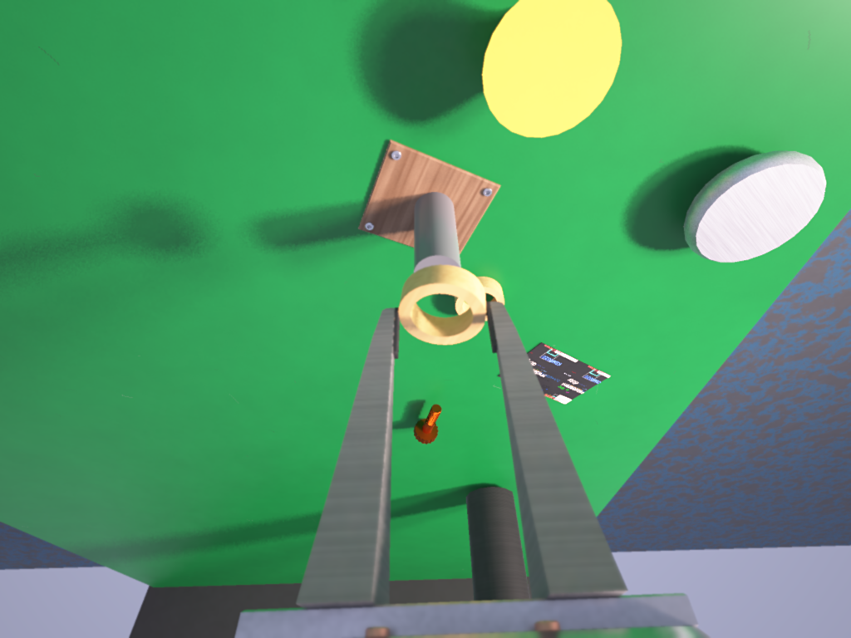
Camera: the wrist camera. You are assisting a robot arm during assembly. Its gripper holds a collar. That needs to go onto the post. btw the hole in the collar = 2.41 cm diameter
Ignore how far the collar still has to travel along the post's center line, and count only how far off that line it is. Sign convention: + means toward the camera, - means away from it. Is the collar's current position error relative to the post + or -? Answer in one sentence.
The error is +.

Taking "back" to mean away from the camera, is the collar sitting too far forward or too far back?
too far forward

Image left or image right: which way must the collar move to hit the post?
Image left

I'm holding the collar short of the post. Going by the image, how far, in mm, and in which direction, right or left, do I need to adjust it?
2.0 mm, left

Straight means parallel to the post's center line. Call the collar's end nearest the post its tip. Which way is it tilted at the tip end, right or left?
right

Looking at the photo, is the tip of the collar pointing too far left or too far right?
It's pointing too far right.
